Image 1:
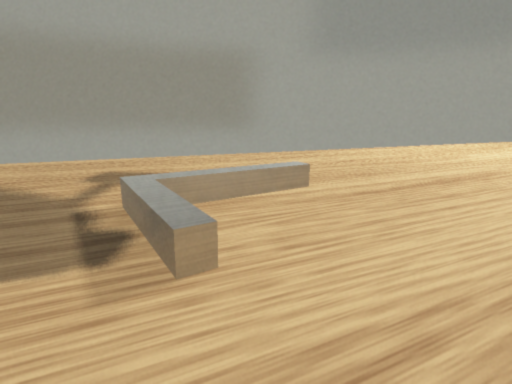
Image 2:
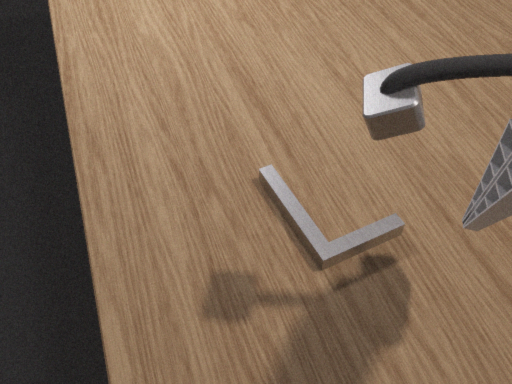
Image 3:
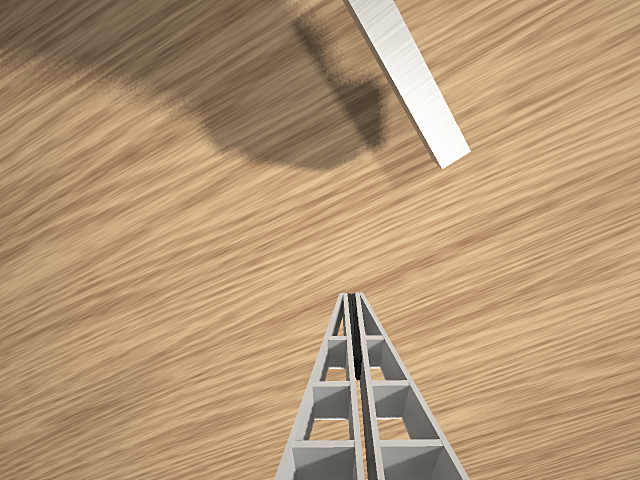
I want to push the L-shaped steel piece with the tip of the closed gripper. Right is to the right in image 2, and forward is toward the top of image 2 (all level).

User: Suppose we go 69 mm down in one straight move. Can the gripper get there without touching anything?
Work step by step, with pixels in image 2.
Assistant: Path of the gripper's tip: (469, 225) to (447, 268)
Height above the table: 91 mm to 23 mm
Nothing is in the way.
Answer: Yes.
